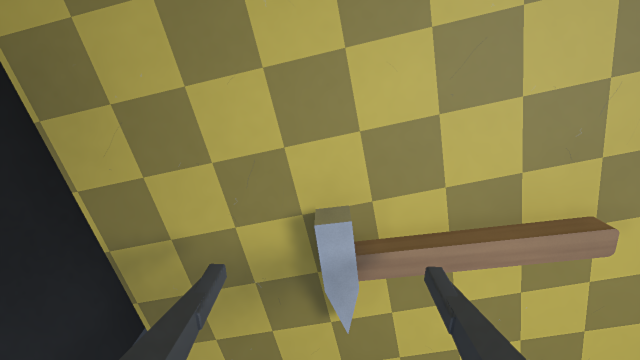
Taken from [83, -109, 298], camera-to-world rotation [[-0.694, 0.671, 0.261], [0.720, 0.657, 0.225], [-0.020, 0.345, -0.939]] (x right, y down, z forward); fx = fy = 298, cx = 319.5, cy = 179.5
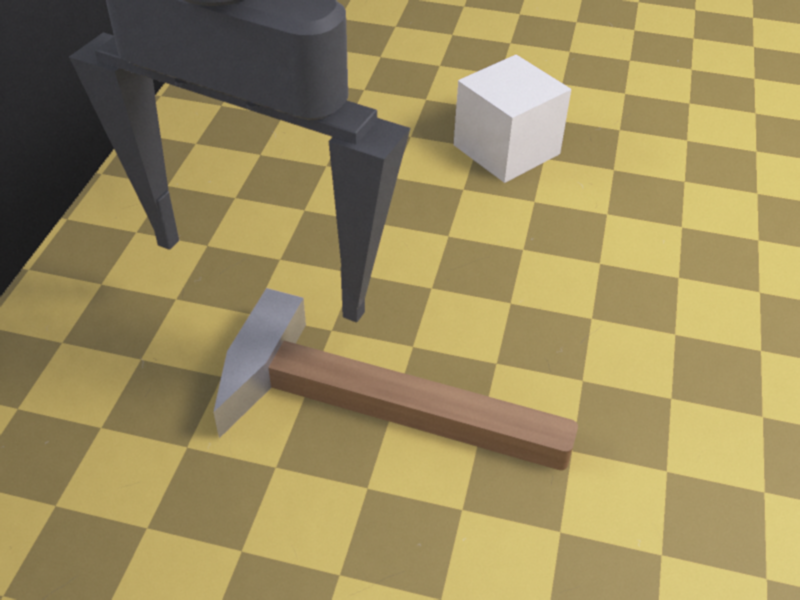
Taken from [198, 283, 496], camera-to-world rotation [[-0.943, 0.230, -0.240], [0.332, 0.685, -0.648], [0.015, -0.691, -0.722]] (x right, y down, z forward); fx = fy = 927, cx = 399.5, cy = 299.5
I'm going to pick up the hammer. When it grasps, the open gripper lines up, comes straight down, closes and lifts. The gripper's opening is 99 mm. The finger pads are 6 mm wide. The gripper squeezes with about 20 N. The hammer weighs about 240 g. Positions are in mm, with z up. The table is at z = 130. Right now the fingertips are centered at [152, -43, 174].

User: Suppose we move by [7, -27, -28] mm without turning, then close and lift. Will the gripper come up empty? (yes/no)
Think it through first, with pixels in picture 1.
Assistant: Open fingertips: [198, 219] and [370, 221]
Their height above the table: 15 mm
Way in: clear.
The fingers overlap it by 6 mm from their tips.
They only catch its edge, so the first finger pushes it aside.
Answer: yes

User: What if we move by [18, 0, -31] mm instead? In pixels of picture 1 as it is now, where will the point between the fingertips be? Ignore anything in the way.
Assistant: [304, 257]

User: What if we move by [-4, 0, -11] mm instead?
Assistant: [330, 254]

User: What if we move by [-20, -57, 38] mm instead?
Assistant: [240, 207]
